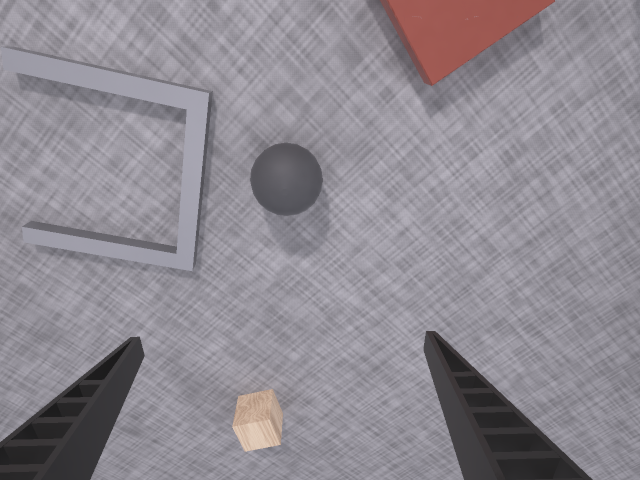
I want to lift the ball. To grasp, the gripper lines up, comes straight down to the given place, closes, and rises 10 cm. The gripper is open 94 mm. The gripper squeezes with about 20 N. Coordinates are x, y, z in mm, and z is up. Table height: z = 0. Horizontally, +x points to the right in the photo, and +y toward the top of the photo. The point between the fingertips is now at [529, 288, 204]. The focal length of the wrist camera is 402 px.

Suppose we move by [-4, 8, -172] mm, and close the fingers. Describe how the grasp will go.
It's held firmly, and lifts cleanly.
